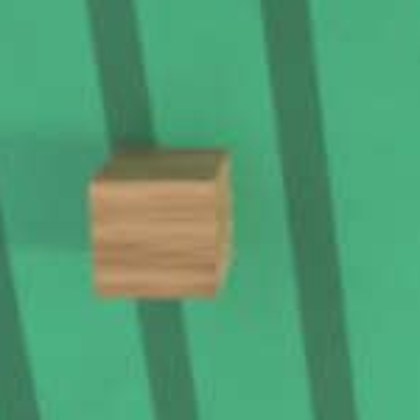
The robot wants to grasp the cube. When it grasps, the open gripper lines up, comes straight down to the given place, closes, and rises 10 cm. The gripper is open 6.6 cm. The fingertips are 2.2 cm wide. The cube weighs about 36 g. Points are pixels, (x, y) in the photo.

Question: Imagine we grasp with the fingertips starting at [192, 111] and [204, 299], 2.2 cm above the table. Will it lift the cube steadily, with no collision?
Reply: Yes.
